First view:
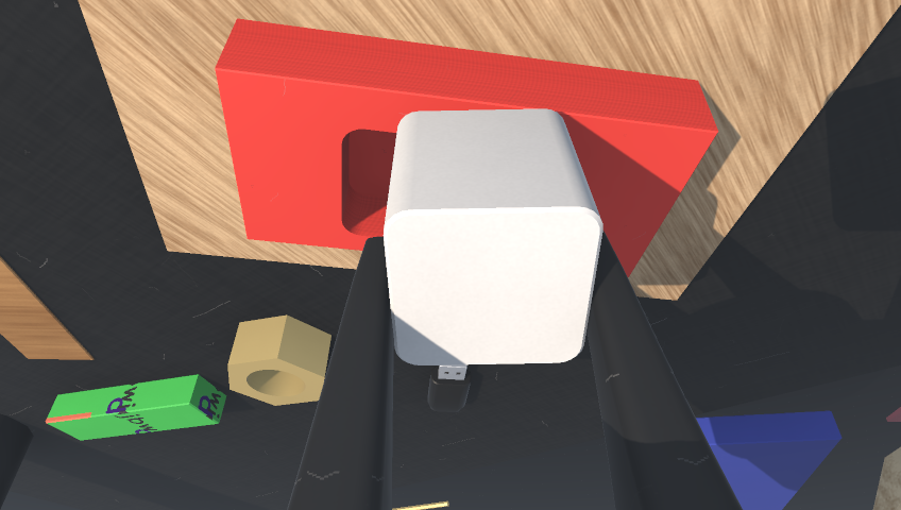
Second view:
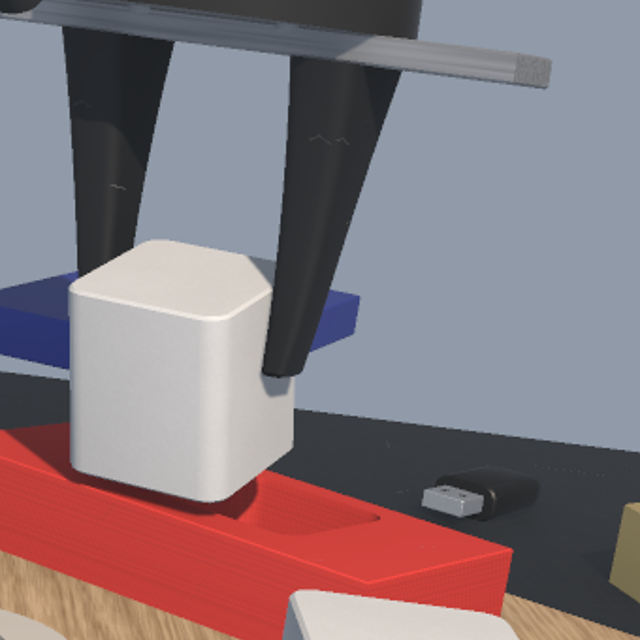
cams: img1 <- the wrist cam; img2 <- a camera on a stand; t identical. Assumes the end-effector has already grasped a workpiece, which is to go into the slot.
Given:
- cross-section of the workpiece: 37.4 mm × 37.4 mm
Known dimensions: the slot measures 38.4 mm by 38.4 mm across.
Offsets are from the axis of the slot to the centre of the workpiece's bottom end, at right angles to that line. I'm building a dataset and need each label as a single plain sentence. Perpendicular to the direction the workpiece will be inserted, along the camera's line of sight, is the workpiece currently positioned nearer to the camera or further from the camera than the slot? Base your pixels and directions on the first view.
It is positioned nearer to the camera.
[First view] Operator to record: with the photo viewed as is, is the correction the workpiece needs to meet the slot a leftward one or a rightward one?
Leftward
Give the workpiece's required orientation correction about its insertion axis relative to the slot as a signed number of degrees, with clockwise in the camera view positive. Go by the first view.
9°
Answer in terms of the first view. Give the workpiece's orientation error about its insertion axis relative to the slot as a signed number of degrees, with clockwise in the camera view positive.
-9°
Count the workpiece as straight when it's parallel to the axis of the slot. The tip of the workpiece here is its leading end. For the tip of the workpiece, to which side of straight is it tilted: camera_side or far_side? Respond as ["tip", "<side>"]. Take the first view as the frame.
["tip", "far_side"]
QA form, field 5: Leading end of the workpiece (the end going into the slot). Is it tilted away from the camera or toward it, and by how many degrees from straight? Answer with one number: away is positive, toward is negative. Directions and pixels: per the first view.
14°
